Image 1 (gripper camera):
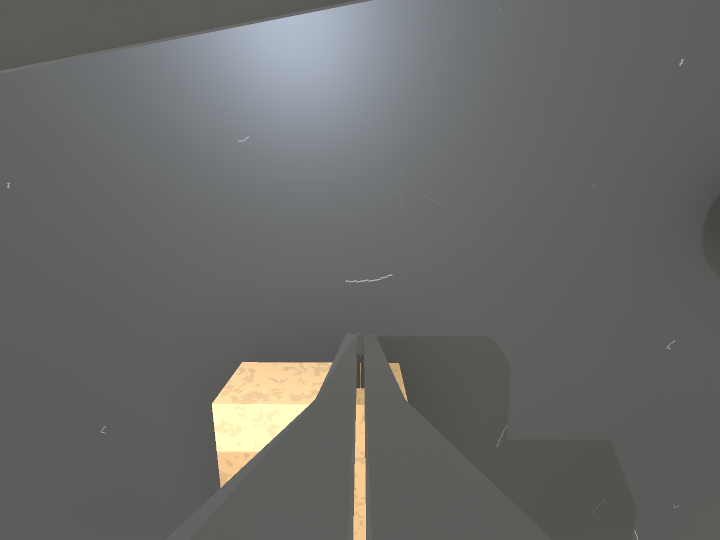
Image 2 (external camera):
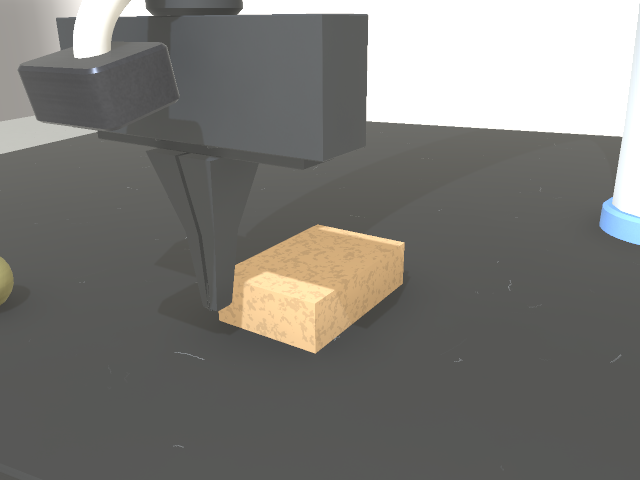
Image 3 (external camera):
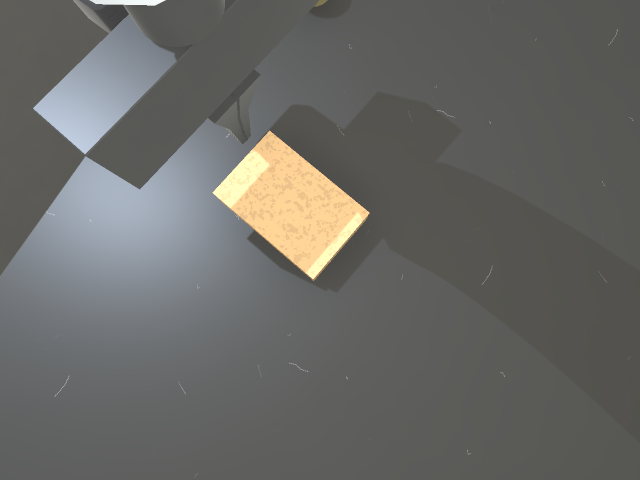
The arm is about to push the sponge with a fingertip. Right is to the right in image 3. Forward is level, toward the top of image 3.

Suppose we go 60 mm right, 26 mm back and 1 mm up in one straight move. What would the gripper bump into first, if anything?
The sponge
